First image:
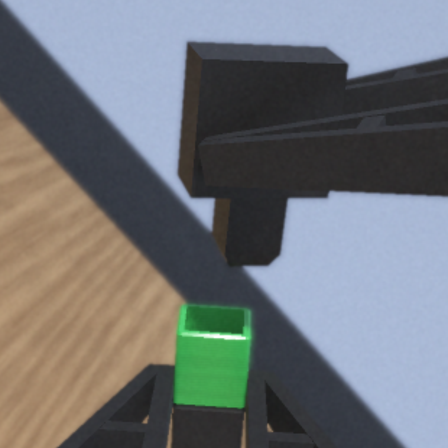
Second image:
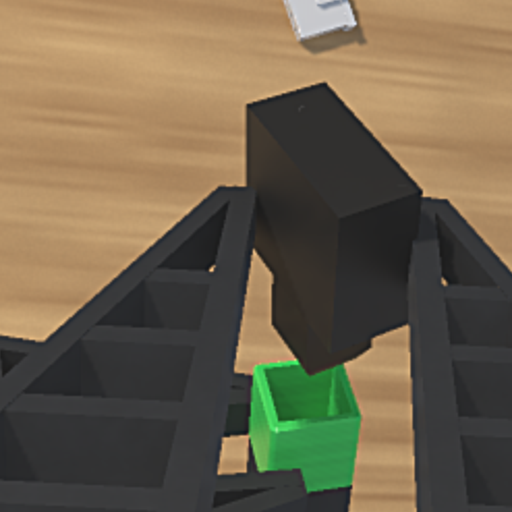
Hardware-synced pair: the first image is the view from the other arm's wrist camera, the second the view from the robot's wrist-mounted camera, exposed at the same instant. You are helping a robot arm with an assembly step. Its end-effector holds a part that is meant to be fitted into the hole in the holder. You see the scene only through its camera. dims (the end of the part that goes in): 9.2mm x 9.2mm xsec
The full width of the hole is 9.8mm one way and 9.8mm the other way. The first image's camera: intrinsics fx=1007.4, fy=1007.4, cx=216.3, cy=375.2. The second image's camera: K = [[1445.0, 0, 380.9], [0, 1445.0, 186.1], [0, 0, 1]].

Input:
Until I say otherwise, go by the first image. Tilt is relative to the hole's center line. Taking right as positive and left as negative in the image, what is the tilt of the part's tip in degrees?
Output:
-1.7°

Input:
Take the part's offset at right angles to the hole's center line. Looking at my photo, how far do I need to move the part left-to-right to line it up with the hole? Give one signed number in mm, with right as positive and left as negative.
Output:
-4.0 mm

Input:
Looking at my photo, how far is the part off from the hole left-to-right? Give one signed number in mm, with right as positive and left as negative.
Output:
+4.0 mm

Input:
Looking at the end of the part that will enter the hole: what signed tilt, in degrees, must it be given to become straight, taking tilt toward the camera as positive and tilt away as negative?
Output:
2.6°

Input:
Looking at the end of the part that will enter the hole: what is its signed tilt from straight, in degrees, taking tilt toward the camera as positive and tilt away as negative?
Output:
-2.6°

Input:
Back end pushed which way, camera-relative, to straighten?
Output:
Away from the camera.

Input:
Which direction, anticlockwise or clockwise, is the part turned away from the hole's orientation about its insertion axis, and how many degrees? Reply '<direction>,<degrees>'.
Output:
anticlockwise,15.3

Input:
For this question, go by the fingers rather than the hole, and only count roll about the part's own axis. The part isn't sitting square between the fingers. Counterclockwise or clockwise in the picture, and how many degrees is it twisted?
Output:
Counterclockwise, 31.1°
